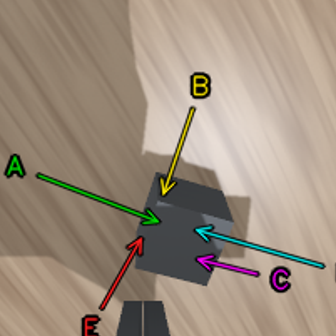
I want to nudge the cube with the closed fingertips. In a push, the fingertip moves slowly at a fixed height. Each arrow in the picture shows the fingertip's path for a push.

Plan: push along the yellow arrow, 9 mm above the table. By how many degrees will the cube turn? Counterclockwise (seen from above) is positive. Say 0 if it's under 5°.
20
